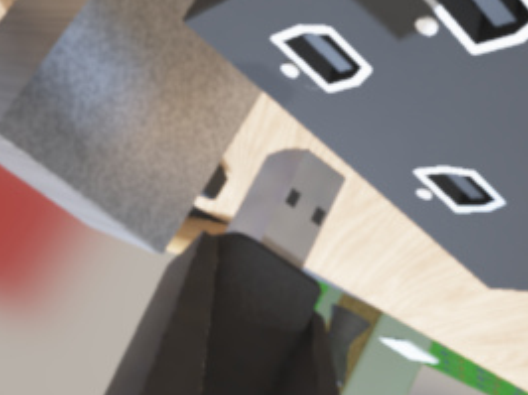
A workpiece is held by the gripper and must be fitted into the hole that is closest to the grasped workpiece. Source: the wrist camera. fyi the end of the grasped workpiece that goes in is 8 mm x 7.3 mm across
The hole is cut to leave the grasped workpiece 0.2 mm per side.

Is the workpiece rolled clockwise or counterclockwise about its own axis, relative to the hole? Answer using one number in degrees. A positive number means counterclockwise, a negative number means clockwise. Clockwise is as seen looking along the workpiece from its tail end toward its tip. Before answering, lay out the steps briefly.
Across its tip, its midline runs from [283, 147] to [337, 187]
Matched to the hole, that would run from [285, 146] to [334, 187]
So it's rolled about 7° counterclockwise
Answer: 7

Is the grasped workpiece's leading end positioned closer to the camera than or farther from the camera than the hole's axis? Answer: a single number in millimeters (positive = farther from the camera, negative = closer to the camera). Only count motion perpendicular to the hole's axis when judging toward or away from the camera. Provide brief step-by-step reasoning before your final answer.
Tip at [310, 167], hole at [324, 57]
Gap along the axis ≈ 11.9 mm
Pushed straight in, it lands at [353, 84]
Its miss has a component of 10.8 px farther from the camera
Scale that way ≈ 4.58 px/mm
Offset = 10.8 / 4.58 = 2.4 mm
Answer: 2.4

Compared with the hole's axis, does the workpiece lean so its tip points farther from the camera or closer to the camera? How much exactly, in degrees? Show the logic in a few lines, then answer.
If it were straight, the workpiece would be seen about 67° from end-on
It's seen about 67° from end-on
Its tail end leans 67 - 67 = 0°
Answer: 0°

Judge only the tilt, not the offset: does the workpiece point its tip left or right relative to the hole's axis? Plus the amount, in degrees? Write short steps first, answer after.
Tip at [310, 167]
20 mm back along its center line: [228, 329]
If it were straight, that would be at [228, 329]
The difference has a component of 0.0 px left
At about 9.85 px/mm, that's 0.0 / 9.85 = 0.0 mm
Its tail end leans asin(0.0 / 20) = 0° that way
Answer: 0°

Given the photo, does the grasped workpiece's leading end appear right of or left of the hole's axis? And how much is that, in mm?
right, 4.3 mm

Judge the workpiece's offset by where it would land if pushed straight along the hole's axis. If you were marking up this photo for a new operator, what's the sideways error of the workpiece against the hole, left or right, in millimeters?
Right, 4.3 mm
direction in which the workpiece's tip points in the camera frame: [0.42, -0.84, 0.35]
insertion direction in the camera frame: [0.42, -0.84, 0.35]
